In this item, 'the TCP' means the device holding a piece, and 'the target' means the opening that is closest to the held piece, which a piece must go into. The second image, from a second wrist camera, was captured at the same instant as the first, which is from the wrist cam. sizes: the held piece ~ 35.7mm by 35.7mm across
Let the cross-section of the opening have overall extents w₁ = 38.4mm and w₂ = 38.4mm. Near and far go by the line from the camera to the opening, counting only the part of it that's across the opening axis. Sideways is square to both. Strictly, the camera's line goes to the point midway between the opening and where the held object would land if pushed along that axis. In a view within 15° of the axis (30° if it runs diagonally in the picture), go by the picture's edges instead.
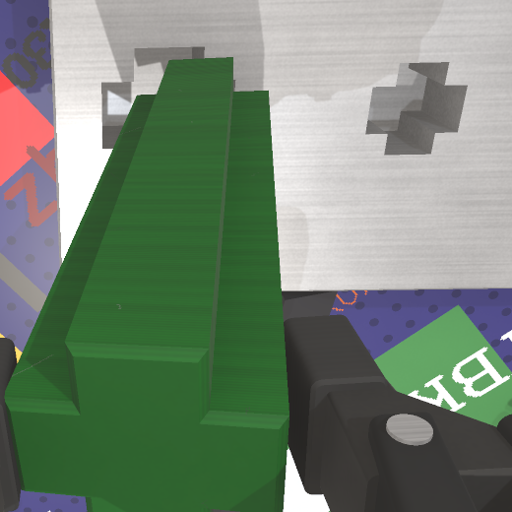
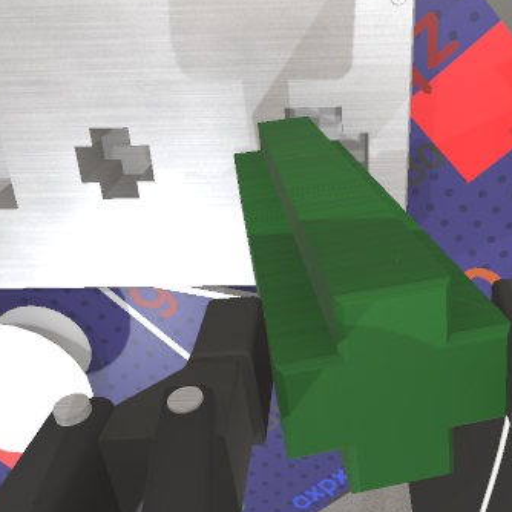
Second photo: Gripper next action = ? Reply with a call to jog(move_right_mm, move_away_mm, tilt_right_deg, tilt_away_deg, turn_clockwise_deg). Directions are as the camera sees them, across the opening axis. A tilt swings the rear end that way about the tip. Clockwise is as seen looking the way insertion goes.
jog(8.8, -1.6, -10, 6, 4)
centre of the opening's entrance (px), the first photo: (167, 115)
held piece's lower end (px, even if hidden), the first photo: (201, 121)
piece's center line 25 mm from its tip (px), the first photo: (196, 154)
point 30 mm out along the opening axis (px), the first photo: (178, 144)
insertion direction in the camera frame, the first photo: [0.02, -0.44, 0.90]
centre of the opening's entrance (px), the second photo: (314, 160)
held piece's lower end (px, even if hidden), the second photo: (288, 170)
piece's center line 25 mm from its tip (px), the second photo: (298, 191)
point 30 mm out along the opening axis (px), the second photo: (312, 192)
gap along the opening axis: 9 mm
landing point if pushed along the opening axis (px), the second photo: (289, 161)
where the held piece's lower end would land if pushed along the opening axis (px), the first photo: (197, 113)
